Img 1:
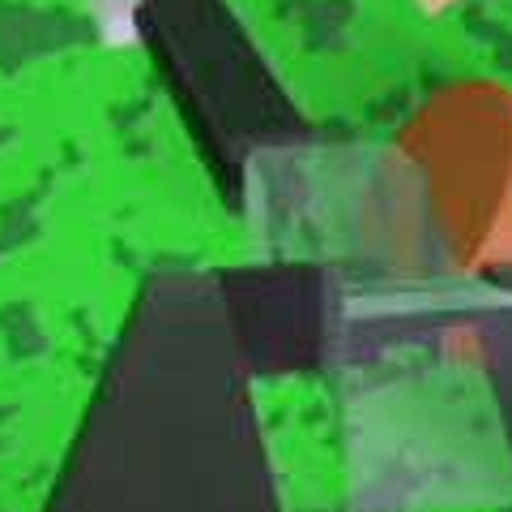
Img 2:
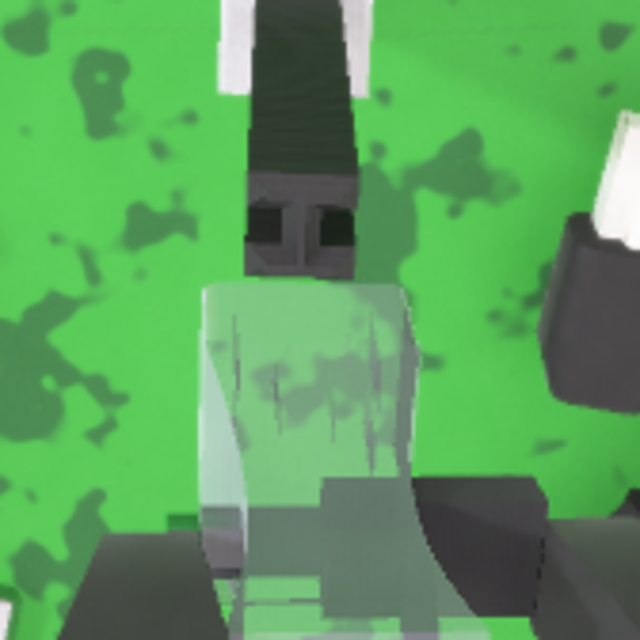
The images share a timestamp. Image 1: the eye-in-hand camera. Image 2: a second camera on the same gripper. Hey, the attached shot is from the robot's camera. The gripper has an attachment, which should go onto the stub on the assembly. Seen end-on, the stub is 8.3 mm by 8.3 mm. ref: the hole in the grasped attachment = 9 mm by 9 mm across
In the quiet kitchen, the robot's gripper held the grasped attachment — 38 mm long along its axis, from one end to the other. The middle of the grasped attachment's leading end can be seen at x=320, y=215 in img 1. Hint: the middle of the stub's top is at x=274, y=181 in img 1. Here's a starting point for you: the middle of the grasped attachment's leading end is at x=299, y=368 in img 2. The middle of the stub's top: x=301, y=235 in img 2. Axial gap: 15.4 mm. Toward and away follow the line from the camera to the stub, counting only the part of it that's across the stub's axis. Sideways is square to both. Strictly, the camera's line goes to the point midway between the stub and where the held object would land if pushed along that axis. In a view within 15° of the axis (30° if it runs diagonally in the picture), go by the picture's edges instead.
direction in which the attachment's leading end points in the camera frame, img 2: [-0.08, -0.49, 0.87]
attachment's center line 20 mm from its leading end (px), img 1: x=376, y=304
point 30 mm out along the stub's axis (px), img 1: x=365, y=336
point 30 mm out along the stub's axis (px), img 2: x=305, y=410
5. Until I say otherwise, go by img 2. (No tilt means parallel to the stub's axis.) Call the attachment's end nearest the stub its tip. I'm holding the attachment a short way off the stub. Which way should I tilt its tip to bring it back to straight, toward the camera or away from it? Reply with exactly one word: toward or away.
away
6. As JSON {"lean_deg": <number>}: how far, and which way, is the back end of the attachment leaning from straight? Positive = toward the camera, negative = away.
{"lean_deg": -7}
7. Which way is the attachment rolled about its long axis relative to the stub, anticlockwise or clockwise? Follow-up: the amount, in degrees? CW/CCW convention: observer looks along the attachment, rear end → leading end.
0 degrees
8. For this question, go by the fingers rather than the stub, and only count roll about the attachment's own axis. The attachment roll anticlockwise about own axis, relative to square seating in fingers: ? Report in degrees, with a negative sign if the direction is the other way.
1
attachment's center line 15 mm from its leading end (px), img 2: x=316, y=493
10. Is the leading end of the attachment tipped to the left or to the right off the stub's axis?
left
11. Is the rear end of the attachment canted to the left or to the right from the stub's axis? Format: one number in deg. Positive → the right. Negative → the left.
3
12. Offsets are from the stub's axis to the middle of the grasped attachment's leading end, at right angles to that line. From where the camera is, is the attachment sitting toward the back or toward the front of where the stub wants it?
back
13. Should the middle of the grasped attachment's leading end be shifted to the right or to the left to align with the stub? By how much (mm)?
0 mm
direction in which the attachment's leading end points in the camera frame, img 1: [-0.22, -0.27, 0.94]
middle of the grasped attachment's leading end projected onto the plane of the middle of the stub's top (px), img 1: x=277, y=145
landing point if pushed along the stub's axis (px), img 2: x=298, y=282
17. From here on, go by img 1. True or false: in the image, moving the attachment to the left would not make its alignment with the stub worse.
True
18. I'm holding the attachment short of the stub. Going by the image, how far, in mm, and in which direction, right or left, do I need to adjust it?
2 mm, left
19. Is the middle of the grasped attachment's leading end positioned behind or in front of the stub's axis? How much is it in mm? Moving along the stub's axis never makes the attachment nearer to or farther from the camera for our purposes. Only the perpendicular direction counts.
3 mm in front
